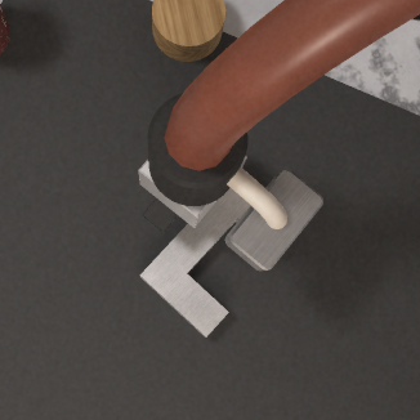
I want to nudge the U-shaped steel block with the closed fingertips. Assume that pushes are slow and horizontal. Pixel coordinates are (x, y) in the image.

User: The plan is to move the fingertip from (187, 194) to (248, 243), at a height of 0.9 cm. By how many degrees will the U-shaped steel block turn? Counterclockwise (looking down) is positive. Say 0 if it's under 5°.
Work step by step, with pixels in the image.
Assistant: In the image, it goes mostly right.
The center of mass is at (214, 249).
The push's line passes above the center of mass.
Pushing right, above the center of mass, turns it clockwise.
Answer: -34
